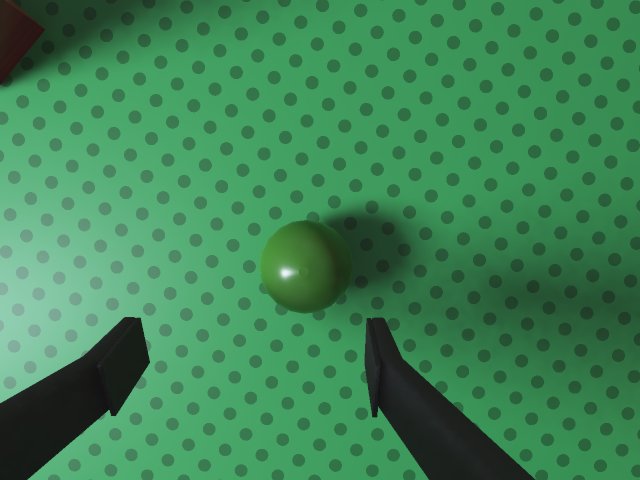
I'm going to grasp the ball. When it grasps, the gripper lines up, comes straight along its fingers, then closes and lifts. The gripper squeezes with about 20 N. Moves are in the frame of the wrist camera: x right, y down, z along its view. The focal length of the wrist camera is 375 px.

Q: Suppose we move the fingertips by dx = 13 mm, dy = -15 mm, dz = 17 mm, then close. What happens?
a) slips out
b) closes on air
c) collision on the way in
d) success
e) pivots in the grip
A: a

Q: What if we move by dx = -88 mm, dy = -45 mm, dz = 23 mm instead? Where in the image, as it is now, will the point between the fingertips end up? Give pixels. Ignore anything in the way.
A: (27, 202)

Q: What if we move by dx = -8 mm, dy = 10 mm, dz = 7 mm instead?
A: (235, 364)

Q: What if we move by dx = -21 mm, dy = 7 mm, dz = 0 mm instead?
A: (188, 363)
